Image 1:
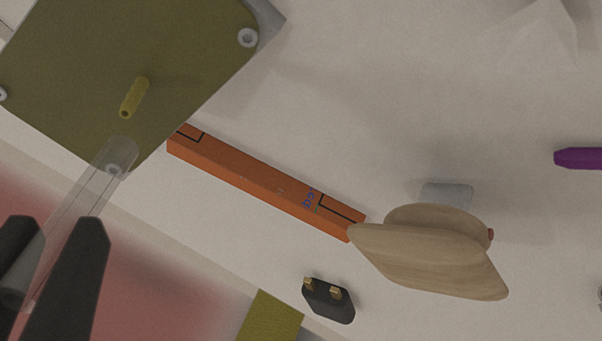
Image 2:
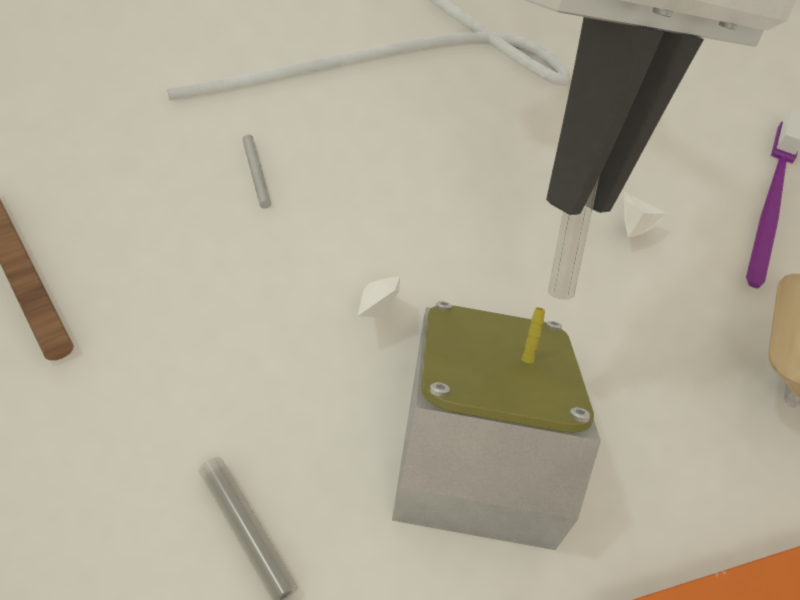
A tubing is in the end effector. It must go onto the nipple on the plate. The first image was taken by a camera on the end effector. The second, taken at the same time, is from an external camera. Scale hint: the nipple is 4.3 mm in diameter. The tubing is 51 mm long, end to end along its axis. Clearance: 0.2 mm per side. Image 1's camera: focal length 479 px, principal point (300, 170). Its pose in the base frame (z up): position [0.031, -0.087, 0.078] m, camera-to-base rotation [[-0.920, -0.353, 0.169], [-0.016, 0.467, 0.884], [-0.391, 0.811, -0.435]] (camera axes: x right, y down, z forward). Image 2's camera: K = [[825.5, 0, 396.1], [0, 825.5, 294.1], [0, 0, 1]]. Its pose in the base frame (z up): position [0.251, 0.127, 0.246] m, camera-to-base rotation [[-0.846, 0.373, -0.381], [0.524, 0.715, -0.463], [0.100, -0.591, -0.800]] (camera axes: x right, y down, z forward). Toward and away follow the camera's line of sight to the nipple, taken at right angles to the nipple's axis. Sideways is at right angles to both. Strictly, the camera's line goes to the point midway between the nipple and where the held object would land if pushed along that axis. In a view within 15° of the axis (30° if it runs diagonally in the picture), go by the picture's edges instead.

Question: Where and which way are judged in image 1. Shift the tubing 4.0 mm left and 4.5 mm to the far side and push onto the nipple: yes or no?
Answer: No. That move goes the wrong way. Swing the tubing's rear end 6 degrees right and 7 degrees to the near side, pivoting on its leading end. Shift the tubing 4.0 mm left and 4.5 mm to the near side. Then guide it straight on.
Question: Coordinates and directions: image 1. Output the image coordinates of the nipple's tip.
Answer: (124, 113)
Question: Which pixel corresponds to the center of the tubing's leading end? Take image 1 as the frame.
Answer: (124, 146)
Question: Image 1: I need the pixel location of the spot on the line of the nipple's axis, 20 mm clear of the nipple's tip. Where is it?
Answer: (101, 154)
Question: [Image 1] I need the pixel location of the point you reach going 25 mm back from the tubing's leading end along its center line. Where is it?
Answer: (80, 208)
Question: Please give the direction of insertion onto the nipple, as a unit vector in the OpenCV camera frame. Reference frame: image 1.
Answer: [0.00, -0.61, 0.79]
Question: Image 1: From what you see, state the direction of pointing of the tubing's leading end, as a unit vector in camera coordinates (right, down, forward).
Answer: [0.15, -0.64, 0.76]
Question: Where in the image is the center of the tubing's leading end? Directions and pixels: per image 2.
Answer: (561, 293)
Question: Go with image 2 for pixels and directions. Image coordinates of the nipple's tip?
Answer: (540, 309)
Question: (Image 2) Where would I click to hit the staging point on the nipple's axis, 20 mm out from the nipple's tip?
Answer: (553, 253)
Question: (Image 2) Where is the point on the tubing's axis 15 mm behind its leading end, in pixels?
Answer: (569, 252)
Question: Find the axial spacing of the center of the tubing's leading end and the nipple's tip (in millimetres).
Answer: 7.8
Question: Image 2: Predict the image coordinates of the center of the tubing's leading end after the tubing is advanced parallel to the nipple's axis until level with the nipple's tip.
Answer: (555, 315)
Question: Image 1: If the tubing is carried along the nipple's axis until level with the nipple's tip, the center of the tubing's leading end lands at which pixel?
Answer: (132, 131)
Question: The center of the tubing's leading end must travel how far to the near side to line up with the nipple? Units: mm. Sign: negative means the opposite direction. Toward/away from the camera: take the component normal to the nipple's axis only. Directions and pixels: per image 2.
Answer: -2.6
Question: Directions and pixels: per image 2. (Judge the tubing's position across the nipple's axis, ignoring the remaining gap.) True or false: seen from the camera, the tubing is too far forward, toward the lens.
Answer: True
